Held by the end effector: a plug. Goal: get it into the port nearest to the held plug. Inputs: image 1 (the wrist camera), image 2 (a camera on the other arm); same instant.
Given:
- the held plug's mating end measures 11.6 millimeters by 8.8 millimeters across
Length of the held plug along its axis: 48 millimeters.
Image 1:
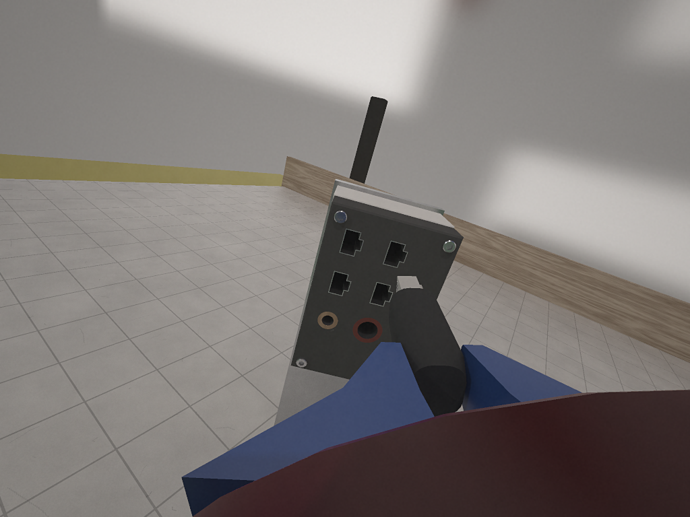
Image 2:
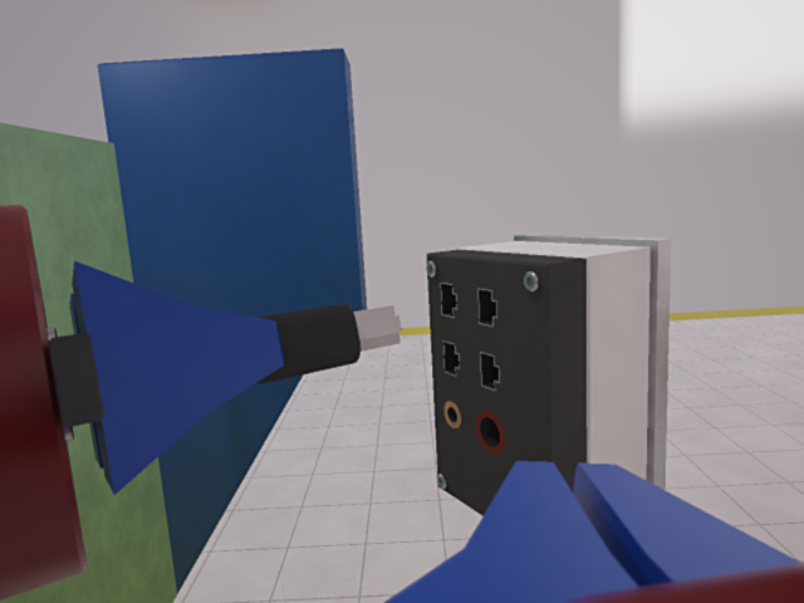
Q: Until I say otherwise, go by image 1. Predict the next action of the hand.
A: Twist the plug 15 degrees clockwise, as seen from its back end. Then push it straight in.
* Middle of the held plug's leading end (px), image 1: (405, 290)
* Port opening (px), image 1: (394, 254)
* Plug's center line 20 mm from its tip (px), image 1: (414, 320)
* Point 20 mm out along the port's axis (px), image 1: (399, 271)
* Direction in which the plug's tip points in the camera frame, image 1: [0.04, -0.37, 0.93]
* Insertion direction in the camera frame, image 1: [0.04, -0.37, 0.93]
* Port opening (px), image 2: (485, 307)
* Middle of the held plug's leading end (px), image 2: (392, 325)
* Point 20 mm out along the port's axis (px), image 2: (437, 316)
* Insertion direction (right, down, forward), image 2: [0.84, -0.14, 0.52]
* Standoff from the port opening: 37.0 mm
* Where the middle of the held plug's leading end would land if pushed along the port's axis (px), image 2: (485, 307)
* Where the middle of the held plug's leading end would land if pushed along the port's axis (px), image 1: (394, 254)
